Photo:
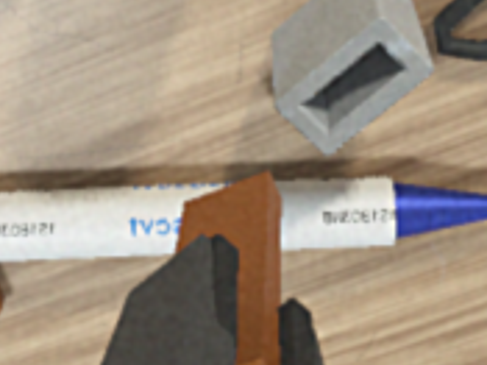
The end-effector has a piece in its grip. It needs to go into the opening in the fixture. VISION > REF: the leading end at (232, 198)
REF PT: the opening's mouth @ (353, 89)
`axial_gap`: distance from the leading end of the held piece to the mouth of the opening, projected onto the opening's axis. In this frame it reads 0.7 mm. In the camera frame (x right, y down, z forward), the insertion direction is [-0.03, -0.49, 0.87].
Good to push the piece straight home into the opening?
No. Swing the piece's tail end 6 degrees away from the camera, pivoting on its leading end. Turn it 21 degrees counterclockwise, as seen from its tail end. Move the piece 23.1 mm right and 20.9 mm towards the camera. Then push it straight in.

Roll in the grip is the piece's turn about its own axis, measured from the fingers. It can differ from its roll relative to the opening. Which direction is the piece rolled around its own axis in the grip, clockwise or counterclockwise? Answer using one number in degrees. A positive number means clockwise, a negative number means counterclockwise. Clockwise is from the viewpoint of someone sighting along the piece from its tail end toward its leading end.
21

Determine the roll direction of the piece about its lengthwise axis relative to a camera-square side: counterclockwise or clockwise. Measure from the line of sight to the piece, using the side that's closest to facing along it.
counterclockwise
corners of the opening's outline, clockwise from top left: (302, 107), (379, 44), (405, 70), (328, 132)
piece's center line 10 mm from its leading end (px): (230, 224)
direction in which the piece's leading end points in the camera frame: [0.00, -0.41, 0.91]
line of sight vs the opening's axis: 28 degrees
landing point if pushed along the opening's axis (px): (232, 196)
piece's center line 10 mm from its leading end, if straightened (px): (232, 228)
